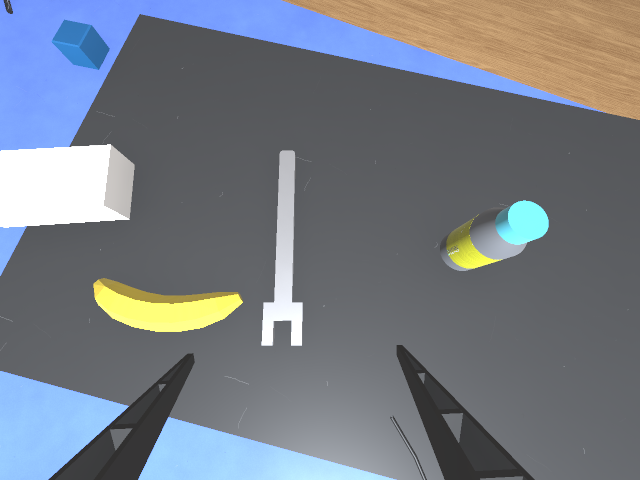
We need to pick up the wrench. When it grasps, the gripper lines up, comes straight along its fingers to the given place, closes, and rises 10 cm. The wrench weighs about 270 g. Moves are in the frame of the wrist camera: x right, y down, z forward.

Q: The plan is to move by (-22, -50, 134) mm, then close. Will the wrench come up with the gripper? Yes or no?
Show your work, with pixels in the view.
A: Open fingertips: (230, 250) and (338, 247)
Their height above the table: 6 mm
Way in: clear.
The fingers overlap it by 5 mm from their tips.
Width at the pads: 15 mm
Once gripped, the pads press on it head-on.
Weight: about 270 g
Center of mass: (285, 249)
The pads can hold that.
Answer: Yes
